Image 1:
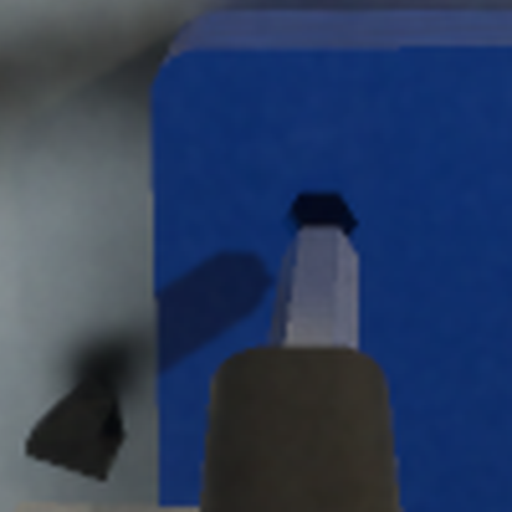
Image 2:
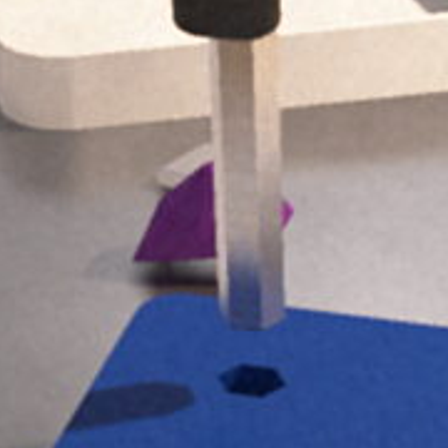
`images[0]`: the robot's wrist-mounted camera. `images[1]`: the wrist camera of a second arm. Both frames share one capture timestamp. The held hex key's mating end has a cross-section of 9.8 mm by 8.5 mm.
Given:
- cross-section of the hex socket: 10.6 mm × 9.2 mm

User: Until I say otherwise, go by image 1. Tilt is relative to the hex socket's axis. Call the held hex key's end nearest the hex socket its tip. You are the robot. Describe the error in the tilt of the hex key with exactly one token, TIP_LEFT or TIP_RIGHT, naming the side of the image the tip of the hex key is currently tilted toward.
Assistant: TIP_RIGHT
